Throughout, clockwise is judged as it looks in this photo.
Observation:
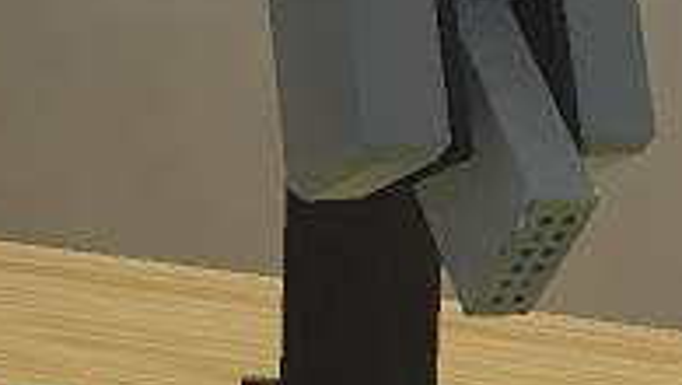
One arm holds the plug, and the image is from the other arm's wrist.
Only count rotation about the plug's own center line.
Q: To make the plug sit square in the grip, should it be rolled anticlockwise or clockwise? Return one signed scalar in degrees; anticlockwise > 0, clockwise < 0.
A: 5
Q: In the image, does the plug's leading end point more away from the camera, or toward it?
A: Toward
